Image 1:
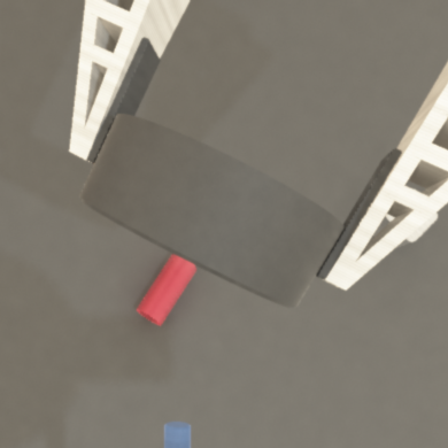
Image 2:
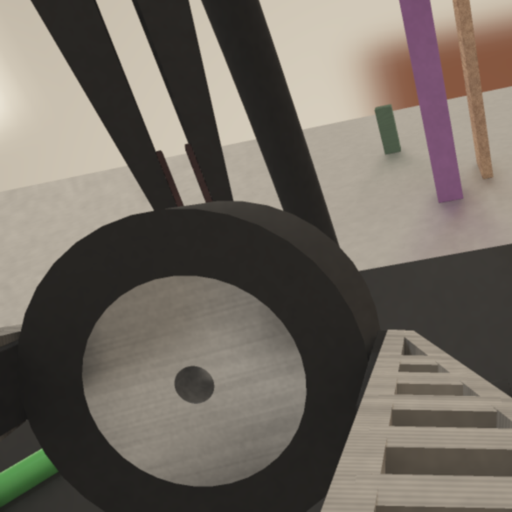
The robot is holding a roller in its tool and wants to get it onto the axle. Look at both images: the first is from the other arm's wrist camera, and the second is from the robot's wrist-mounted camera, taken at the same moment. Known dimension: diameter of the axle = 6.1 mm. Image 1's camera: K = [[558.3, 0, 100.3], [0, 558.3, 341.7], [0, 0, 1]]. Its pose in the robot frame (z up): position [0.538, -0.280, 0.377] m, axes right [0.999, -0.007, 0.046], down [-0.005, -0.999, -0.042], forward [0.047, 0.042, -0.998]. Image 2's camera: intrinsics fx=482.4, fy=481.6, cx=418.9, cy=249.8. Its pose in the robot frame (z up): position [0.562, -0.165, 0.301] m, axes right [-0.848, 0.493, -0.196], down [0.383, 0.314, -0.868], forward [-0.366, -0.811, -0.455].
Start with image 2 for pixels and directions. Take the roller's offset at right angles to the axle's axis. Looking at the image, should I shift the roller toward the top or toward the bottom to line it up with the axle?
Shift it toward the top of the image.

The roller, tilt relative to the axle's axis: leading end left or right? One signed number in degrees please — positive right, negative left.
28

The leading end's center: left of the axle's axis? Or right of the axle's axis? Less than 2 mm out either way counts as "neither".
neither

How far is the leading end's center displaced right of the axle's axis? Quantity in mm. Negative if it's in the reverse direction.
-0.5
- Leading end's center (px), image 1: [185, 252]
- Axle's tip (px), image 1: [177, 424]
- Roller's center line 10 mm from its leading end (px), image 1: [206, 213]
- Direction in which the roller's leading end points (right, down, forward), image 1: [-0.44, 0.86, 0.25]
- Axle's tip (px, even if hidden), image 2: [221, 267]
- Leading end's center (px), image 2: [240, 341]
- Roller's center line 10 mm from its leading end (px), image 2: [219, 361]
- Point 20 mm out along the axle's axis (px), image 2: [229, 285]
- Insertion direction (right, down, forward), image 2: [-0.46, -0.18, 0.87]
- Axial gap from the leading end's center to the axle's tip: 39.6 mm
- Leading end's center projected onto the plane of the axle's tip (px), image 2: [220, 290]
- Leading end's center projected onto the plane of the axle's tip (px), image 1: [183, 418]

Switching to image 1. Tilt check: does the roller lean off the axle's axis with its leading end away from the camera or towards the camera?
Away

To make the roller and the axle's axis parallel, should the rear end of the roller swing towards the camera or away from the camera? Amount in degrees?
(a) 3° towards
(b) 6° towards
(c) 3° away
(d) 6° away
d
